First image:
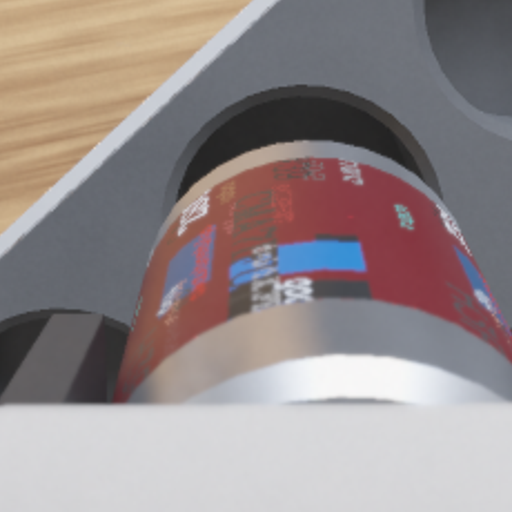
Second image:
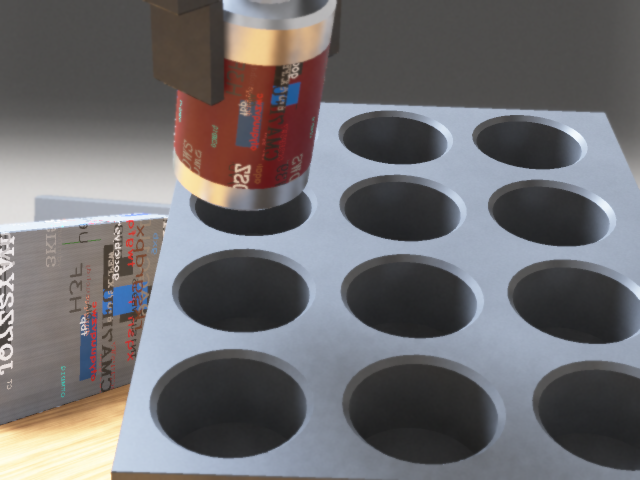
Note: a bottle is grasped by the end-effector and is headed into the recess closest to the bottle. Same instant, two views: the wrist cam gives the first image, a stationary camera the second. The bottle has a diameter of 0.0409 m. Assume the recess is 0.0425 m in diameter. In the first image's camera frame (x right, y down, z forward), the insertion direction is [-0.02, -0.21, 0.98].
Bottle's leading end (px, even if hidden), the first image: (308, 294)
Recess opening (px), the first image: (303, 228)
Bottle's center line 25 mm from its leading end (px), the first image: (318, 386)
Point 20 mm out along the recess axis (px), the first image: (309, 255)
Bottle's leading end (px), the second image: (240, 173)
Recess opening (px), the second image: (244, 288)
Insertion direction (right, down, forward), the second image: [-0.04, 0.84, 0.54]
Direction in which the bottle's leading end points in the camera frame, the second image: [-0.14, 0.78, 0.62]
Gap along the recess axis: 43 mm
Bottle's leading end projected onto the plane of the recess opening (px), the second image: (240, 289)
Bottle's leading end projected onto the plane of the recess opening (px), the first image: (295, 227)
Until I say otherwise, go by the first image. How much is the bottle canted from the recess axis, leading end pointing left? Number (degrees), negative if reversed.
-0.4
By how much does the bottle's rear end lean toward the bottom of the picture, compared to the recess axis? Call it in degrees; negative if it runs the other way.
+8.1
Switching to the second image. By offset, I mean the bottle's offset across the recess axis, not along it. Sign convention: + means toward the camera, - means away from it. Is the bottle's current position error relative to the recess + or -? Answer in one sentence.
The error is +.
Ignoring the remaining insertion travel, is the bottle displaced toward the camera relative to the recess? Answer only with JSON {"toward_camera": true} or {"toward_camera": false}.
{"toward_camera": true}
